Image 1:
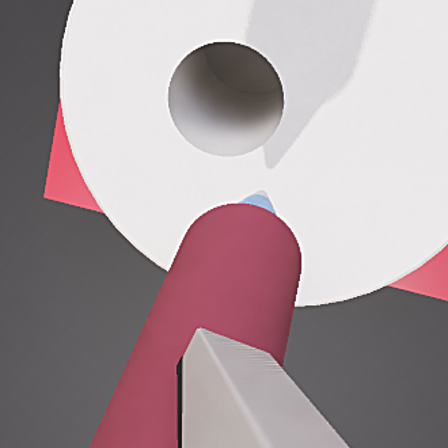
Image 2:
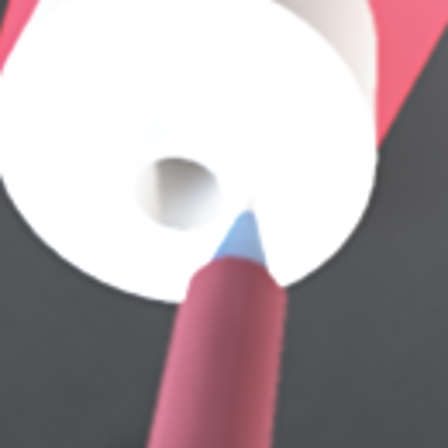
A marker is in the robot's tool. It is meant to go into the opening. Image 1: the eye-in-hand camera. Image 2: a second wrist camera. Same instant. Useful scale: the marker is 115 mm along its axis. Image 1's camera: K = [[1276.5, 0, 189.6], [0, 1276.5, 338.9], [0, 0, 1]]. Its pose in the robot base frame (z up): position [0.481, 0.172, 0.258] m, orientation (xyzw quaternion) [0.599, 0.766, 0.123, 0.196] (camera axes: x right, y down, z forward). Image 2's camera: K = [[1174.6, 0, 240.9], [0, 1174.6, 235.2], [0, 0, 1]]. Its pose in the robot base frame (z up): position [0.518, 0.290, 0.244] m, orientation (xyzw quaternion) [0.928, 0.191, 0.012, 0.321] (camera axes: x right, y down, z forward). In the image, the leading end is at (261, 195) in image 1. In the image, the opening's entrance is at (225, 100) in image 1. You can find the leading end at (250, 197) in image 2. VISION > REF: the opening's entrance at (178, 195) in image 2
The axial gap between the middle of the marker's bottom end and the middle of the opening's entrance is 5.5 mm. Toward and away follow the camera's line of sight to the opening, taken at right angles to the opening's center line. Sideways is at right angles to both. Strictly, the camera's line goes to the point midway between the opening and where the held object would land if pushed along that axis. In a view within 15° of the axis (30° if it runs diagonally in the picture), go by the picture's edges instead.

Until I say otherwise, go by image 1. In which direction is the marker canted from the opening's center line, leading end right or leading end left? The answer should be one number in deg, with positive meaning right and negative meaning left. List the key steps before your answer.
Leading end at (261, 195)
30 mm back along its center line: (238, 266)
If it were straight, that would be at (238, 266)
The difference has a component of 0.0 px left
At about 7.4 px/mm, that's 0.0 / 7.4 = 0.0 mm
Its back end leans asin(0.0 / 30) = 0° that way
Final answer: 0
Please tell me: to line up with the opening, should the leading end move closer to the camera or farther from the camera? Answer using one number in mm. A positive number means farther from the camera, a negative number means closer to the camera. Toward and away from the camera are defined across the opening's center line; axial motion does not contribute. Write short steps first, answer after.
Image 1: leading end at (261, 195), opening at (225, 100)
Image 2: leading end at (250, 197), opening at (178, 195)
Let g be the gap along the axis, d the offset away from image 1's camera, and s the offset to the right in image 1
s ≈ 10.7 mm
In image 1 it looks 10.4 mm out along the axis: 0.28 g + 0.96 d - 0.09 s = 10.4
In image 2 it looks -2.7 mm out along the axis: 0.59 g + 0.23 d - 0.78 s = -2.7
Solving: g = 5.6 mm, d = 10.2 mm
Final answer: -10.2
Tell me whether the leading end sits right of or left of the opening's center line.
Right
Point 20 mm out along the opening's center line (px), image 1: (207, 136)
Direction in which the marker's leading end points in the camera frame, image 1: [0.15, -0.42, 0.89]
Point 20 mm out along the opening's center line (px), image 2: (162, 259)
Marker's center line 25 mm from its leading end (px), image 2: (236, 283)
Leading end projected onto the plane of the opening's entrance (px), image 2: (253, 180)
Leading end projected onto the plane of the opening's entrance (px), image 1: (265, 184)
